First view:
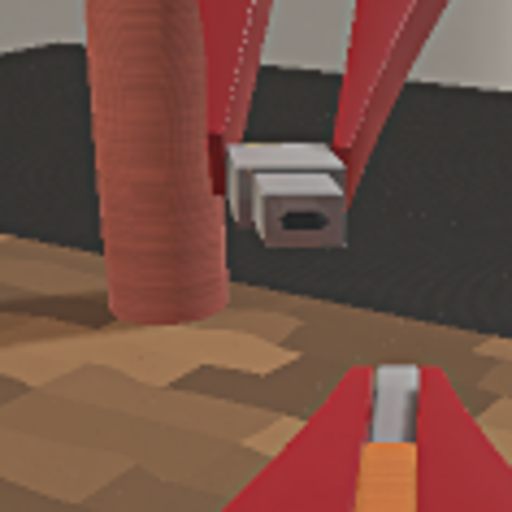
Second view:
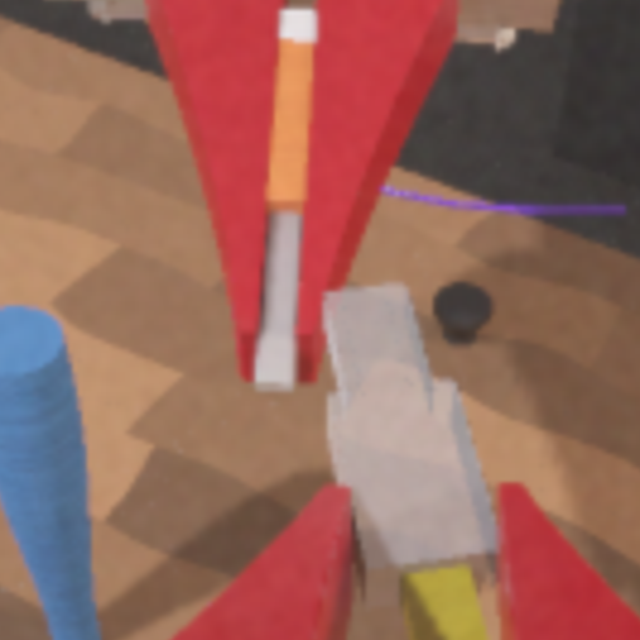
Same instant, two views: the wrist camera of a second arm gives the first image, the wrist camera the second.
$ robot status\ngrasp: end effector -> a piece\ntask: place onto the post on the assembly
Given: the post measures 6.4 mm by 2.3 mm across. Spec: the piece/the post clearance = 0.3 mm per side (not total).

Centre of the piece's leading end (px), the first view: [304, 220]
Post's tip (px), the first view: [397, 373]
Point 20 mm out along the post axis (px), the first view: [400, 334]
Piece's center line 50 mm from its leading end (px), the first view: [275, 169]
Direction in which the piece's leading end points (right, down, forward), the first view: [0.18, 0.30, -0.93]
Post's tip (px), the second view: [273, 387]
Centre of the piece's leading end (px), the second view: [364, 304]
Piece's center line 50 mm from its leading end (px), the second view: [436, 595]
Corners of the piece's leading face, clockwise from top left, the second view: [324, 290], [406, 281], [404, 317], [324, 327]
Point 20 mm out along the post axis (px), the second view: [266, 488]
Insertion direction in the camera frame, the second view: [-0.02, -0.82, 0.57]
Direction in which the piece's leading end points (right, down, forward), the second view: [-0.21, -0.82, 0.53]
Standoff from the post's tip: 2.3 mm
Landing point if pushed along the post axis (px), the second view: [365, 292]
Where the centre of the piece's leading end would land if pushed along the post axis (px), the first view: [302, 223]
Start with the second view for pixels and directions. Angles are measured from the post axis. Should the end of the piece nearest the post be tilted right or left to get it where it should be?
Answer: right
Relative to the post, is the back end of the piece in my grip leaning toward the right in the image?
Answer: Yes
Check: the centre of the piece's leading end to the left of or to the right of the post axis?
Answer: Right
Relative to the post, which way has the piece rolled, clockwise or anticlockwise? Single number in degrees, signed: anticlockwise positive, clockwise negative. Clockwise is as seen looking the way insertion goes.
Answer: +1
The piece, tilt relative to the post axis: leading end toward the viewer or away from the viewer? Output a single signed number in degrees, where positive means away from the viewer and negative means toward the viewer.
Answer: -1
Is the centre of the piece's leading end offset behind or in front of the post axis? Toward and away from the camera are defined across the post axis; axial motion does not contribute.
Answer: In front
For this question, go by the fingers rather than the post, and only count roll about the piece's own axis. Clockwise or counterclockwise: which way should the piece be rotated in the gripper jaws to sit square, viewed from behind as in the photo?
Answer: Counterclockwise
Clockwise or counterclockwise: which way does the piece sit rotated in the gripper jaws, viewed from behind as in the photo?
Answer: Clockwise
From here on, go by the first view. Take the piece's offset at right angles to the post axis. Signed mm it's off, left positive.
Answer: 18.3 mm
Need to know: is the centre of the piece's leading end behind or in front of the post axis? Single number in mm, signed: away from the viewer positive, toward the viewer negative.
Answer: -19.3
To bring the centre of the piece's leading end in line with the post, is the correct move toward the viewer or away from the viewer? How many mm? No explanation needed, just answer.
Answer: Away, 19.3 mm
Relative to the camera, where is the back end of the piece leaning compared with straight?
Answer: Away from the camera
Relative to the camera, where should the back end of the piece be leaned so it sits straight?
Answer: Toward the camera
